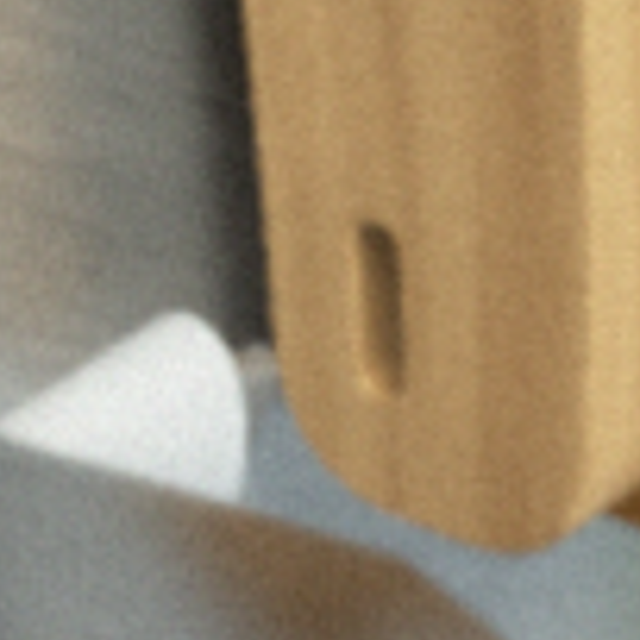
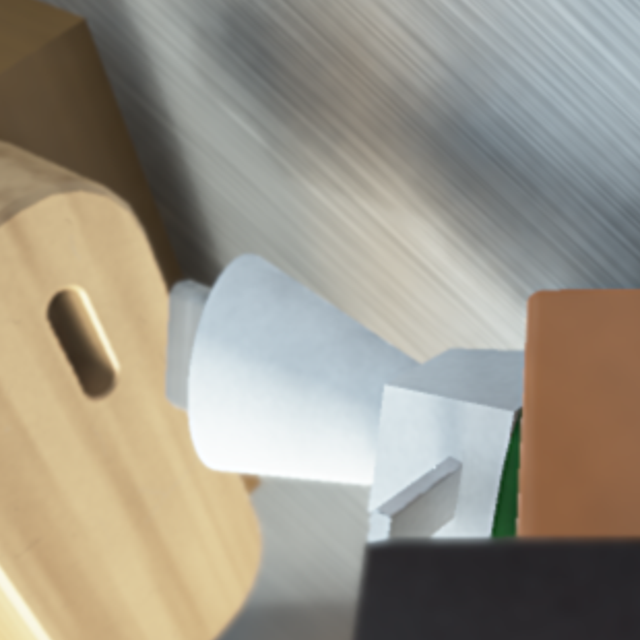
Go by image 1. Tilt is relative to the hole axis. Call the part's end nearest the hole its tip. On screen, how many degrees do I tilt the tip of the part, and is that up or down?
6°, up
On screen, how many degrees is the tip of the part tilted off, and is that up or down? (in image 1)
6°, down
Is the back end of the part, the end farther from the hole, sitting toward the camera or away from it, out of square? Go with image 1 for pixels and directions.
Away from it
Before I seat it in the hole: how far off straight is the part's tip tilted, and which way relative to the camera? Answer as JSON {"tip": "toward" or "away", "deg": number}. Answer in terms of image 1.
{"tip": "toward", "deg": 6}
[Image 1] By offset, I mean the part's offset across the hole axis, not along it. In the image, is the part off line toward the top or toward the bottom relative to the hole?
Toward the bottom
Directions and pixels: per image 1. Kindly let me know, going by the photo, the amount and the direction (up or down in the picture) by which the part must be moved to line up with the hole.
Up, 2.0 mm
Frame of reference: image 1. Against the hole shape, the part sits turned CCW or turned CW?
CW
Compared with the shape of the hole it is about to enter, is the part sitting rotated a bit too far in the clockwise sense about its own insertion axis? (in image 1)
Yes
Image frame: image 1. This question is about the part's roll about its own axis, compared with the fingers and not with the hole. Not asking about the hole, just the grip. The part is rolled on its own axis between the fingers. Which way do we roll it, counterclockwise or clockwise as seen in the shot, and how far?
Counterclockwise, 27°
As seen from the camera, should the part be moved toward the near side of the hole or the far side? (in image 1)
near
